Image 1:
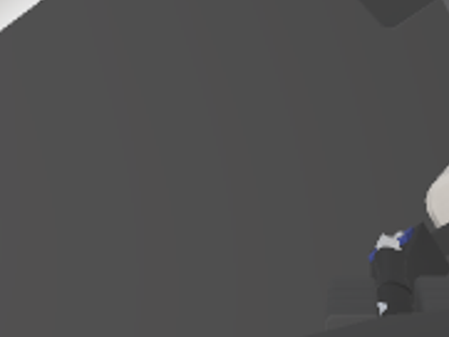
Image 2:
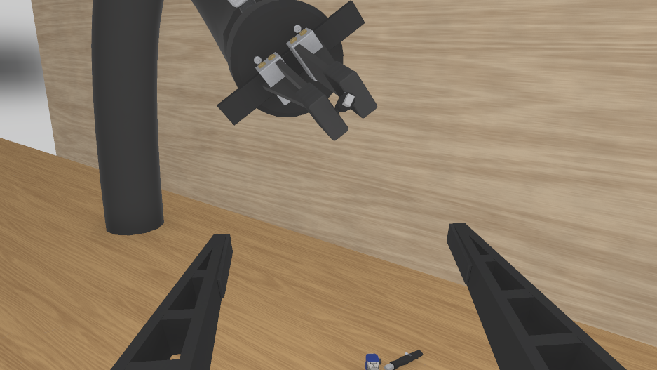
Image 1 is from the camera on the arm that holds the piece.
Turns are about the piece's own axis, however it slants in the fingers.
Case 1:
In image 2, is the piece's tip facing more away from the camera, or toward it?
Toward
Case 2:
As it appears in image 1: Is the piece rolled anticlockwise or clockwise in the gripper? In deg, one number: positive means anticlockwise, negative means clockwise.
-26.3
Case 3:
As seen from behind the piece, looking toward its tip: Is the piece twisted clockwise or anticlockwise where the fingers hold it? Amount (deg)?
Clockwise, 26.3°
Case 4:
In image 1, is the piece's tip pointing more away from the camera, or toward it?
Away
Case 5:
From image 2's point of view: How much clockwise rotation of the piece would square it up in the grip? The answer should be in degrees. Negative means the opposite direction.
26.3
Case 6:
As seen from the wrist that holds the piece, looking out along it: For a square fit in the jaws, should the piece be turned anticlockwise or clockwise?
Anticlockwise
